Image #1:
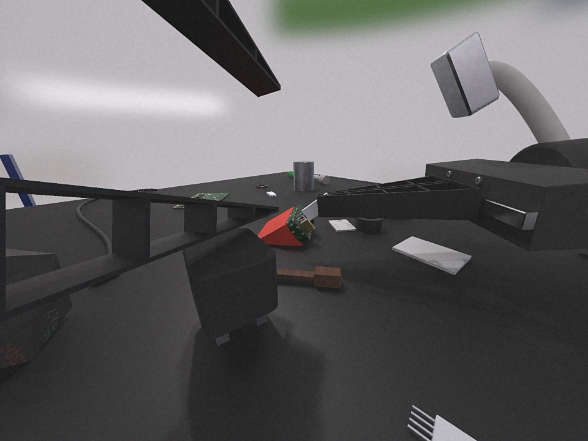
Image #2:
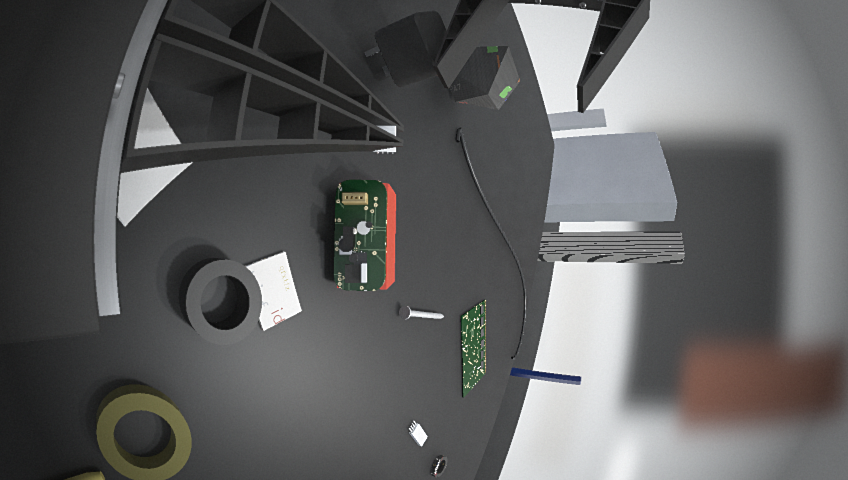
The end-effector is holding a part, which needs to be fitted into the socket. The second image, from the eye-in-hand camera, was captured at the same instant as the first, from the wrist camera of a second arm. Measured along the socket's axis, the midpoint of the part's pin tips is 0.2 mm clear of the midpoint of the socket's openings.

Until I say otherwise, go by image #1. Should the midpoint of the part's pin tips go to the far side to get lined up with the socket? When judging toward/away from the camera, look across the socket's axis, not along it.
Yes
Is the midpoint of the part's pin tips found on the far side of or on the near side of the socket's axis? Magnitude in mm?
Near side, 26.9 mm
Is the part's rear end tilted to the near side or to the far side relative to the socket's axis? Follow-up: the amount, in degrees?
0 deg
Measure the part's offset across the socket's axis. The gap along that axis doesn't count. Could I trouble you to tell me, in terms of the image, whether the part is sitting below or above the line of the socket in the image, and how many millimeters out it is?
Above, 8.9 mm
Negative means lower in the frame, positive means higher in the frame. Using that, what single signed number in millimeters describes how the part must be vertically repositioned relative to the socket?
-8.9 mm
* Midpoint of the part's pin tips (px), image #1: (299, 220)
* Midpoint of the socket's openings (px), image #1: (311, 223)
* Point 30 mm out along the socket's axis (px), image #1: (335, 206)
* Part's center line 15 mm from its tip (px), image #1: (312, 210)
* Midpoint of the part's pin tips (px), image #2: (385, 152)
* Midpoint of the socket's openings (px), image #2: (353, 197)
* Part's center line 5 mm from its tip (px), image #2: (384, 150)
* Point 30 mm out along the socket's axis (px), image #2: (343, 186)
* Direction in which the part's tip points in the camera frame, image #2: [-0.08, 0.02, 1.00]
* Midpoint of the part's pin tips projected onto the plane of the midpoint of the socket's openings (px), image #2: (385, 153)
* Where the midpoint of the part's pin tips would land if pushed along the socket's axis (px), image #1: (298, 220)
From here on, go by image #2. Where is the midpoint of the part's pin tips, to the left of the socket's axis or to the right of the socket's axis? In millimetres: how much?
Right, 15.7 mm
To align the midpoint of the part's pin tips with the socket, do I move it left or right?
Left
